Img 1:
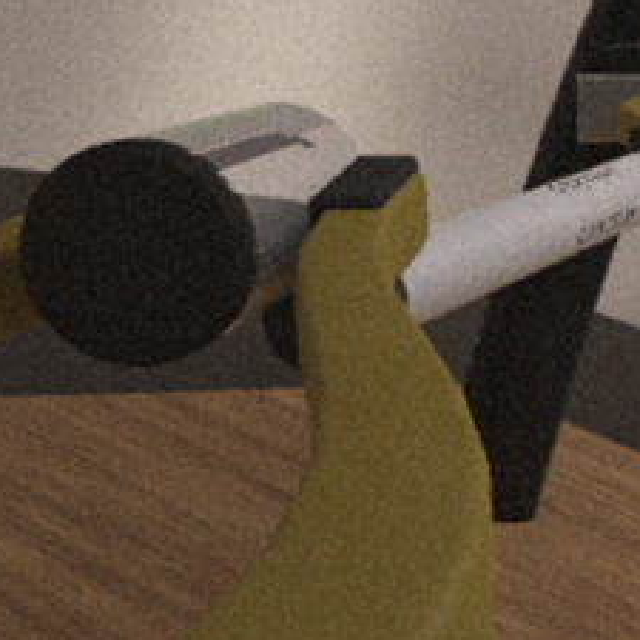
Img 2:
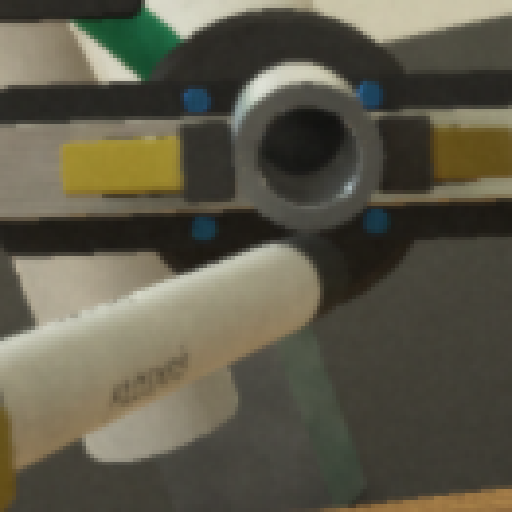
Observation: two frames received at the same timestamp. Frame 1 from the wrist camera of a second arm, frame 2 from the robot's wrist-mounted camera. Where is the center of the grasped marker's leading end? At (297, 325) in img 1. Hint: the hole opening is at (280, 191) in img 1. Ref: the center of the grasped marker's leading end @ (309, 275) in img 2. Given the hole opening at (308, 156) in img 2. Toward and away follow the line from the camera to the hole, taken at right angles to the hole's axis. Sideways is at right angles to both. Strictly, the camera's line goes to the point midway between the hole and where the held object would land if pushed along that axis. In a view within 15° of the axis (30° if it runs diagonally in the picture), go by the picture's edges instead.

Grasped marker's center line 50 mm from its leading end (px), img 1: (509, 239)
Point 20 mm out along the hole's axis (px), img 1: (330, 169)
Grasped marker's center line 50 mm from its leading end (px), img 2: (175, 333)
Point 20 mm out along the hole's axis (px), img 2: (314, 173)
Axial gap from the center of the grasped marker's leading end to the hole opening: 2 mm
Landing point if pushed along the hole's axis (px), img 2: (309, 273)
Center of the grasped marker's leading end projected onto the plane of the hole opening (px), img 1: (293, 328)

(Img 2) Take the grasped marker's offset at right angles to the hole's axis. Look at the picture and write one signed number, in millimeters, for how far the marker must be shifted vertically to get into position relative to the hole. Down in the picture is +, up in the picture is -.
-16 mm

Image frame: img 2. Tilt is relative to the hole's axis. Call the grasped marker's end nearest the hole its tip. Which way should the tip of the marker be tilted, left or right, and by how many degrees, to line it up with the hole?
Left, 20 degrees

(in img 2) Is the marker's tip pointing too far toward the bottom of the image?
Yes

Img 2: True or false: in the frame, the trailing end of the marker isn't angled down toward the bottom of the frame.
True

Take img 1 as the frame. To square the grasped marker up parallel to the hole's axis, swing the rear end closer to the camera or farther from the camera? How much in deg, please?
Farther, 18°
